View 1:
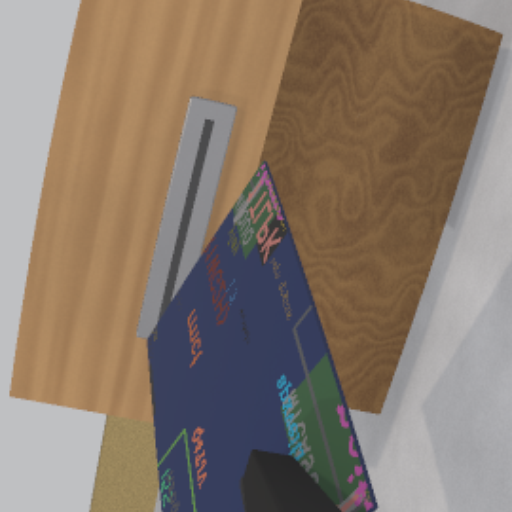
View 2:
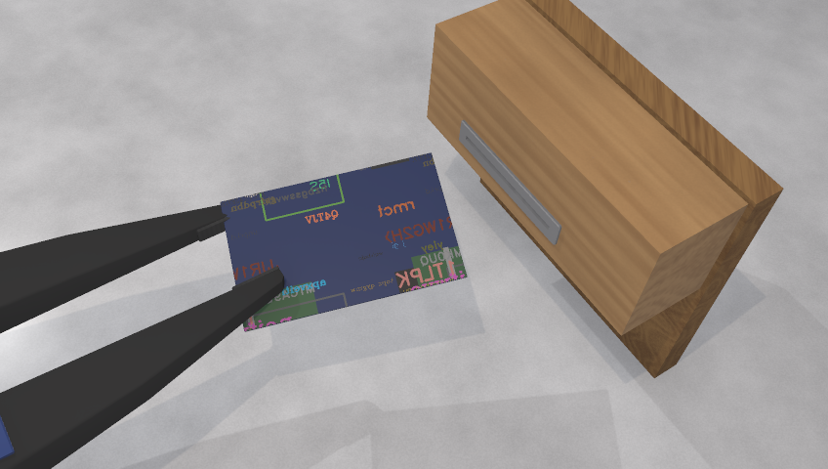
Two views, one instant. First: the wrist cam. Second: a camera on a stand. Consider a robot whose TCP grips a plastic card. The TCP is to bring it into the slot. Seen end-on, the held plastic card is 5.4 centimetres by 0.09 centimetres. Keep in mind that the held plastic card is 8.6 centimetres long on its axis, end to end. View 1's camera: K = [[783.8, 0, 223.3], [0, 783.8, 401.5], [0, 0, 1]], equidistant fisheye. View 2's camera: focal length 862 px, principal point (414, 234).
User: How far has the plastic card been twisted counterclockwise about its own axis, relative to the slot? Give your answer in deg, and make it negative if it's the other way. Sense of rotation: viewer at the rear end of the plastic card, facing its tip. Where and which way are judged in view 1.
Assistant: -14

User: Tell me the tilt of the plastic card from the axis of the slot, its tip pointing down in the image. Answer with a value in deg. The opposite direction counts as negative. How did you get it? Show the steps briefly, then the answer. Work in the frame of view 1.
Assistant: Tip at (201, 256)
50 mm back along its center line: (231, 426)
If it were straight, that would be at (218, 340)
The difference has a component of 95.1 px down in the image
At about 5.39 px/mm, that's 95.1 / 5.39 = 17.6 mm
Its rear end leans asin(17.6 / 50) = 21° that way, so its tip points up in the image
=> -21

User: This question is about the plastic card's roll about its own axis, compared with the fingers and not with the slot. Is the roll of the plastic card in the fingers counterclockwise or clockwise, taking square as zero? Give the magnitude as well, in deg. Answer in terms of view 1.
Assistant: 12 deg clockwise

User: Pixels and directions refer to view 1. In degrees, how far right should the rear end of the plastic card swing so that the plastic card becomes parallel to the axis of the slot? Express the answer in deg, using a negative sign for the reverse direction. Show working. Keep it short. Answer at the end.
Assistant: Tip at (201, 256)
50 mm back along its center line: (231, 426)
If it were straight, that would be at (218, 340)
The difference has a component of 14.8 px right
At about 5.94 px/mm, that's 14.8 / 5.94 = 2.5 mm
Its rear end leans asin(2.5 / 50) = 3° that way, so its tip points left
=> -3

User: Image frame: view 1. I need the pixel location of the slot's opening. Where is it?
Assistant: (184, 225)

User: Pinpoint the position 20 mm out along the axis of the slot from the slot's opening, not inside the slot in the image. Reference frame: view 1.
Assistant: (187, 245)

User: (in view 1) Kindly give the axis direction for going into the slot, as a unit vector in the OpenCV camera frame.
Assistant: [-0.08, -0.44, 0.89]

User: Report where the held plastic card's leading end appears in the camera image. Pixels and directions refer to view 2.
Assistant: (448, 213)

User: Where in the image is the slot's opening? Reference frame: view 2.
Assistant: (505, 181)

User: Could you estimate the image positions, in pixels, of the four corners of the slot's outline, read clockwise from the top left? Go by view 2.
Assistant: (466, 135), (549, 226), (548, 230), (465, 139)

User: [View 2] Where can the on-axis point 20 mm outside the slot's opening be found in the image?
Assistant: (465, 200)

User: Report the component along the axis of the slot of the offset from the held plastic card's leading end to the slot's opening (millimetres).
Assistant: 27.3

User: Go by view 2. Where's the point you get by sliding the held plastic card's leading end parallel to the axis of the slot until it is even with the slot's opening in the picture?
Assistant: (504, 186)

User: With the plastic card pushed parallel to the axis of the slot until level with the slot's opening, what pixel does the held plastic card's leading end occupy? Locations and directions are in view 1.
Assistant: (196, 227)

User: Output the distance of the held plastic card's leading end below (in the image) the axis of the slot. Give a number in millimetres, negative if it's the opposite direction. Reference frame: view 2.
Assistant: 1.7

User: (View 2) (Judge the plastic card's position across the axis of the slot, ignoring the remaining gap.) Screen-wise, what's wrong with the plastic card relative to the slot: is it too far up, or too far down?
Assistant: It's too far down on the screen.

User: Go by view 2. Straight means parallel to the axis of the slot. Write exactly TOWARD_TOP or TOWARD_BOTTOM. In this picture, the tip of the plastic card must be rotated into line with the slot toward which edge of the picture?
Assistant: TOWARD_TOP

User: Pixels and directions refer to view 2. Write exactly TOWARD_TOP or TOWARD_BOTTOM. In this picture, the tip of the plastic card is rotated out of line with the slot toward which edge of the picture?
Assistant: TOWARD_BOTTOM
